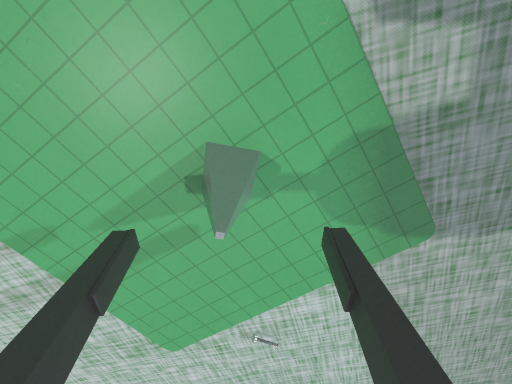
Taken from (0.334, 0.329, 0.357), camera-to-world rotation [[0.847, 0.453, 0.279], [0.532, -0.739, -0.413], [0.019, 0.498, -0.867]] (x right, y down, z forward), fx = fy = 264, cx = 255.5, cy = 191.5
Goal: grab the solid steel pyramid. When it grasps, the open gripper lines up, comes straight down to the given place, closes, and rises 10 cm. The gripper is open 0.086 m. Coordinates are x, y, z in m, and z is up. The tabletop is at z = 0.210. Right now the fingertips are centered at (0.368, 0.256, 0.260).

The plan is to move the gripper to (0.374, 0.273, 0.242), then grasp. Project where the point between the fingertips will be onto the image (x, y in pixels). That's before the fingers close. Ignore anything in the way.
(259, 196)

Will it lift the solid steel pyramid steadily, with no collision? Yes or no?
Yes
